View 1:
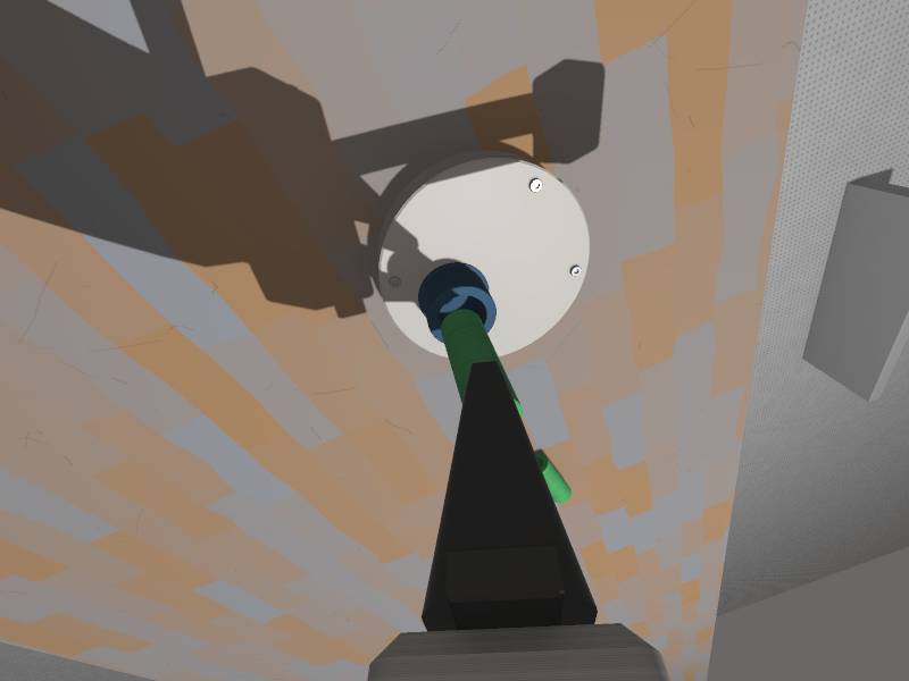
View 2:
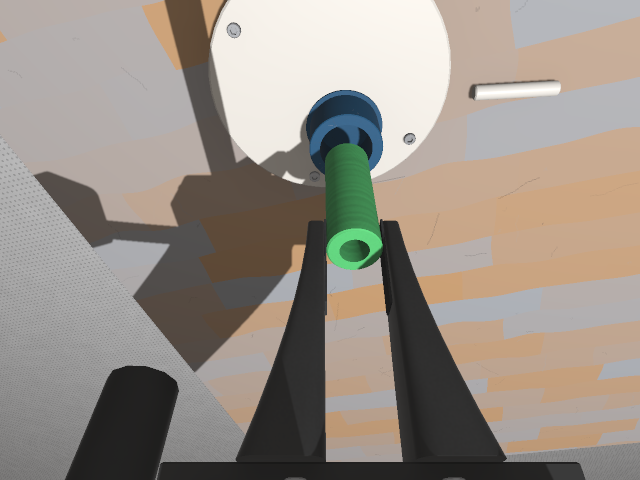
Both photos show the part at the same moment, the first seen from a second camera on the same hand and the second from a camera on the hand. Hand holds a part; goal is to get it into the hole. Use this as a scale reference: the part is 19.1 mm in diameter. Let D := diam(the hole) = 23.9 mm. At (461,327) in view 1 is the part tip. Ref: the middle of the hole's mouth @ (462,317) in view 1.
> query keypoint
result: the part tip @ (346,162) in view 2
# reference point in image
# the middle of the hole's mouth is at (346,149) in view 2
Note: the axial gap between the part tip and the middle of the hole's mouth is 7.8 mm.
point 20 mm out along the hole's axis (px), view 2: (348,173)

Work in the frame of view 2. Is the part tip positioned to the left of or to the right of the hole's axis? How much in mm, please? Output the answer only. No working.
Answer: left, 0.4 mm
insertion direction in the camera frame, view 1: [-0.19, -0.56, 0.81]

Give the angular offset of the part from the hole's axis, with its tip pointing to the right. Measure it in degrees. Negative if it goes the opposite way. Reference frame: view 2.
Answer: 0

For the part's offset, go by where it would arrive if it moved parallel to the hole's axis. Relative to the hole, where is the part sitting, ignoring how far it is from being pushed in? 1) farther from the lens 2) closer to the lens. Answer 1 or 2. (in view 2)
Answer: 1
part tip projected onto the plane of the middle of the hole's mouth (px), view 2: (345,153)
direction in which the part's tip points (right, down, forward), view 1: [-0.19, -0.56, 0.81]
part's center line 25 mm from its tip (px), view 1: (473,360)
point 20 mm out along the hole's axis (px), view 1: (472,341)
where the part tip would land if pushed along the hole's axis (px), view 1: (458,318)
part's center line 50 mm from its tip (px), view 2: (353,236)

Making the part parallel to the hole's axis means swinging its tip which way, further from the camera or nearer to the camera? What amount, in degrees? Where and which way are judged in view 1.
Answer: 0°
